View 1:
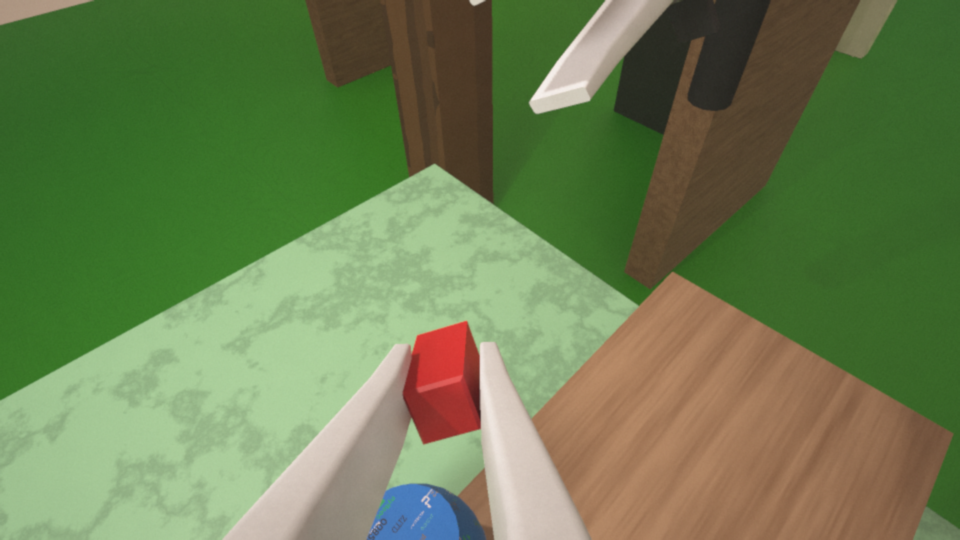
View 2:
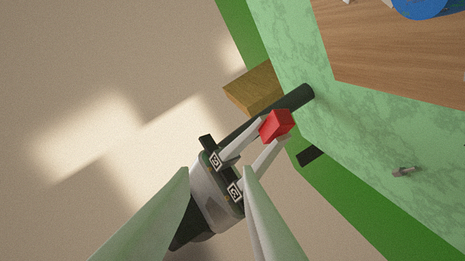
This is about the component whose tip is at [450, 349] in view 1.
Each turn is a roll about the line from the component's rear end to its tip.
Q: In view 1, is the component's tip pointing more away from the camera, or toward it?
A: away

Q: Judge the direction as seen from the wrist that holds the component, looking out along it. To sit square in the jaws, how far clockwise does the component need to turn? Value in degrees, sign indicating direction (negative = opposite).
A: 17

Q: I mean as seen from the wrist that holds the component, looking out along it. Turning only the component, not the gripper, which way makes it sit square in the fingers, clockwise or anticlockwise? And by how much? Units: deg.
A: 17° clockwise

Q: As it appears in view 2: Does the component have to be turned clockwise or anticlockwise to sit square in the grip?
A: anticlockwise
